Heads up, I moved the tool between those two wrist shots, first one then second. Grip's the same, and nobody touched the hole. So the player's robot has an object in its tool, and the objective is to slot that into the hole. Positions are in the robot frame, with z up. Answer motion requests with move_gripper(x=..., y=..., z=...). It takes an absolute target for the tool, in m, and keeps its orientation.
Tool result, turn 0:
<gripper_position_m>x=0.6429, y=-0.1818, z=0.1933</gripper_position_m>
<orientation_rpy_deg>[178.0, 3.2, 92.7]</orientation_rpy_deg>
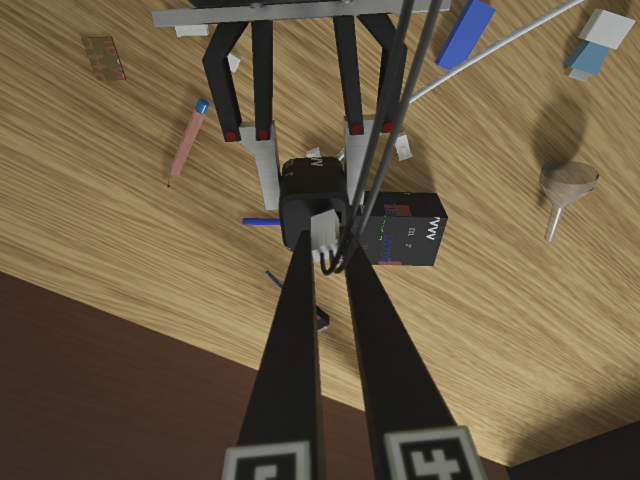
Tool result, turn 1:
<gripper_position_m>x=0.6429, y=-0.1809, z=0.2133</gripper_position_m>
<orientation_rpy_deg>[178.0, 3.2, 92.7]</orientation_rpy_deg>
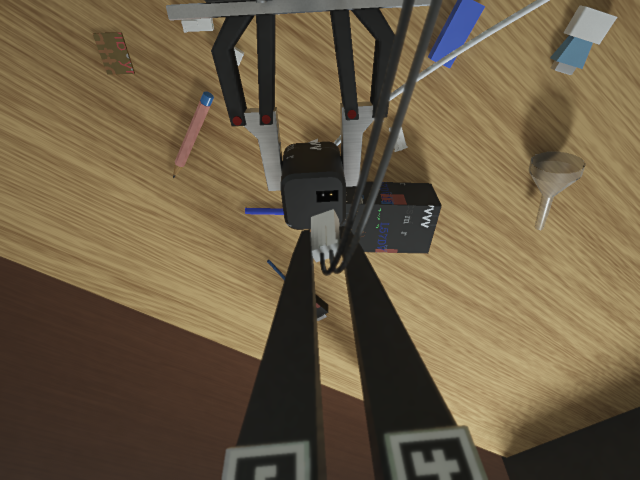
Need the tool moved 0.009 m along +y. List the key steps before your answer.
Now at x=0.6429, y=-0.1809, z=0.2133
Move by x=0.0000, y=0.0090, z=0.0000
x: 0.6429 + 0.0000 = 0.6429
y: -0.1809 + 0.0090 = -0.1719
z: 0.2133 + 0.0000 = 0.2133
=> move_gripper(x=0.6429, y=-0.1719, z=0.2133)
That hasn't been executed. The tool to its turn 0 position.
move_gripper(x=0.6429, y=-0.1818, z=0.1933)
